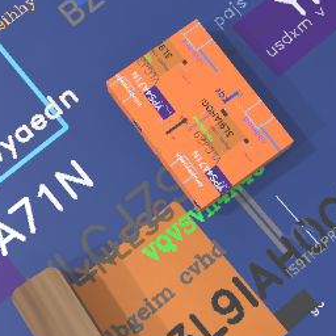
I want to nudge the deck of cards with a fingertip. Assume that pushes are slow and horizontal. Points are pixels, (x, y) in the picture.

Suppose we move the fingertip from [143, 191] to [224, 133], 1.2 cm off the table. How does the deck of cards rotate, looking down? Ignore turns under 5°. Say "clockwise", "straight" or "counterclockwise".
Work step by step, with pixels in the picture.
In the picture, it goes mostly right.
The center of mass is at [198, 115].
The push's line passes below the center of mass.
Pushing right, below the center of mass, turns it counterclockwise.
Answer: counterclockwise
